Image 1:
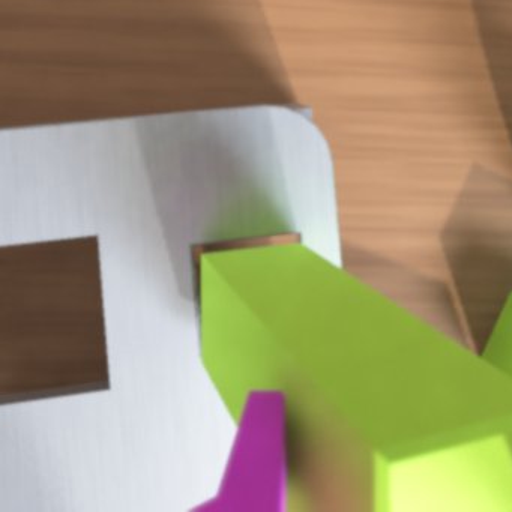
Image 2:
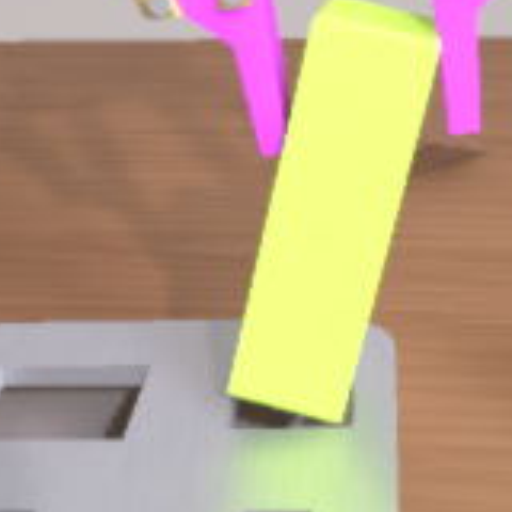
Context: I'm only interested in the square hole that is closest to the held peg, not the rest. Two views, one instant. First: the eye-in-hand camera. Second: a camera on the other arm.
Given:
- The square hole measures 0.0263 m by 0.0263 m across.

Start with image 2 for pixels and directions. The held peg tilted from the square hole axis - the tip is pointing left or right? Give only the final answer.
left
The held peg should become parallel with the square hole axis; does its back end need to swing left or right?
left
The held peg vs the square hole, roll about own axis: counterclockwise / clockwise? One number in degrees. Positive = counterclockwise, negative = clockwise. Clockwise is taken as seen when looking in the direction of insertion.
-4.6
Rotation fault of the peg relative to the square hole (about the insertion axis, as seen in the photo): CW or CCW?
CW
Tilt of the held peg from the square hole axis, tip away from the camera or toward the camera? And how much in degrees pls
away, 2.1 degrees
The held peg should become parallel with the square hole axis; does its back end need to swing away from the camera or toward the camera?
away
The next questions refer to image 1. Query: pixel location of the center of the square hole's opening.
[250, 293]
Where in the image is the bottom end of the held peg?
[251, 299]
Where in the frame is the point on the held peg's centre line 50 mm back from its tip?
[343, 397]
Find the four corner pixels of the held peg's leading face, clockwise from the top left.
[205, 257], [294, 247], [295, 339], [205, 354]
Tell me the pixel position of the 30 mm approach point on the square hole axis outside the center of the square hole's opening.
[257, 346]
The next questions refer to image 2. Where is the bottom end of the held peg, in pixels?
[291, 386]
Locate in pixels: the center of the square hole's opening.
[291, 398]
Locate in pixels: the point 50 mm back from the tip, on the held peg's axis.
[342, 178]
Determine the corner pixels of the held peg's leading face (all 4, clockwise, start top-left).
[251, 352], [345, 377], [334, 423], [233, 395]
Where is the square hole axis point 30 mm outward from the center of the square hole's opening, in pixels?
[285, 273]
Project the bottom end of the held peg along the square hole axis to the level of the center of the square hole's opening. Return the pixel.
[291, 399]
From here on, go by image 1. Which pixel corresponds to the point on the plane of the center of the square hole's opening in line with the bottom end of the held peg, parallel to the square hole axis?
[250, 294]
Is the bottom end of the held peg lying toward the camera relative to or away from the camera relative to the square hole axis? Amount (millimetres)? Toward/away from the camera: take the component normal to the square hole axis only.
0 mm
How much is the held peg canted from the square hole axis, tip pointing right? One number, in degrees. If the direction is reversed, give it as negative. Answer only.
-15.0
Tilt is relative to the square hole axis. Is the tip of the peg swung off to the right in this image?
No.
